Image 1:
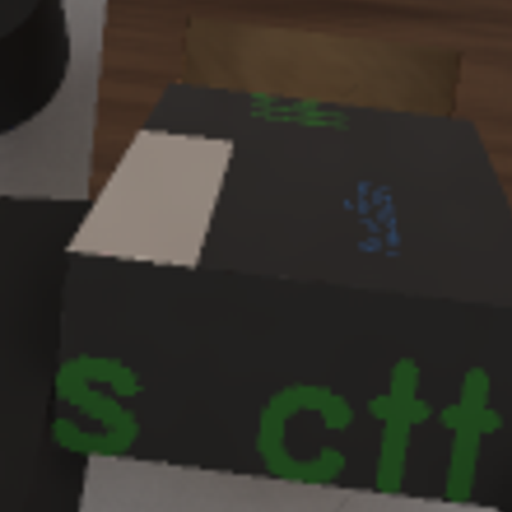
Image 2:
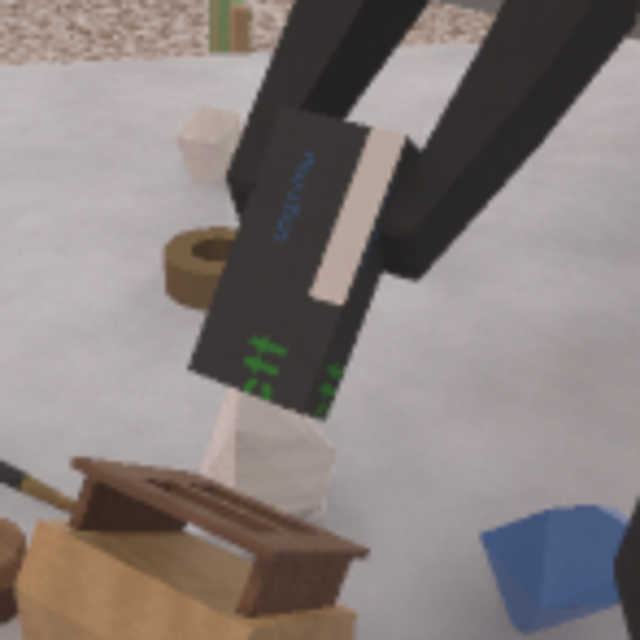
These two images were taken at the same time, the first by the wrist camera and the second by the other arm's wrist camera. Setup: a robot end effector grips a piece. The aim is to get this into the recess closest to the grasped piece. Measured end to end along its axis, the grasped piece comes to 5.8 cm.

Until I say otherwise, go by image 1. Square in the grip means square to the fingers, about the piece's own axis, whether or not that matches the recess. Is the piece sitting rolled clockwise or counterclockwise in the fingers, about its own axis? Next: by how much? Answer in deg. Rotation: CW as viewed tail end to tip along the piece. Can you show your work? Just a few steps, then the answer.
Across its tip, its midline runs from [162, 147] to [462, 185]
Square in the fingers, that would run from [162, 158] to [463, 175]
So it's rolled about 4° clockwise
Final answer: Clockwise, 4 degrees

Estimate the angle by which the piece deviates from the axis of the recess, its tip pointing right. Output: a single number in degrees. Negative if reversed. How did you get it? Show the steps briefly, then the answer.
Tip at [312, 166]
50 mm back along its center line: [300, 337]
If it were straight, that would be at [303, 339]
The difference has a component of 3.2 px left
At about 15.33 px/mm, that's 3.2 / 15.33 = 0.2 mm
Its tail end leans asin(0.2 / 50) = 0° that way
Final answer: 0

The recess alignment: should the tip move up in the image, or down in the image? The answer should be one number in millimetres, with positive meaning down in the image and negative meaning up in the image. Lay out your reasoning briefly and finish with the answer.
Tip at [312, 166], recess at [315, 97]
Gap along the axis ≈ 25.2 mm
Pushed straight in, it lands at [314, 115]
Its miss has a component of 18.2 px down in the image
Scale that way ≈ 8.79 px/mm
Offset = 18.2 / 8.79 = 2.1 mm
Final answer: -2.1
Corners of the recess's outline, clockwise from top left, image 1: [186, 16], [462, 50], [442, 177], [173, 143]
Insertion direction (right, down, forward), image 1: [0.06, -0.27, 0.96]
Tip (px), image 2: [255, 395]
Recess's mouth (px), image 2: [211, 505]
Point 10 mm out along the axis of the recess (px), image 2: [227, 461]
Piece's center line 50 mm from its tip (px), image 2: [339, 169]
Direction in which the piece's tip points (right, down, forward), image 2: [-0.34, 0.93, 0.11]
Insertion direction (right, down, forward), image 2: [-0.34, 0.93, 0.10]
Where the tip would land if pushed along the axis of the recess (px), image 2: [215, 505]
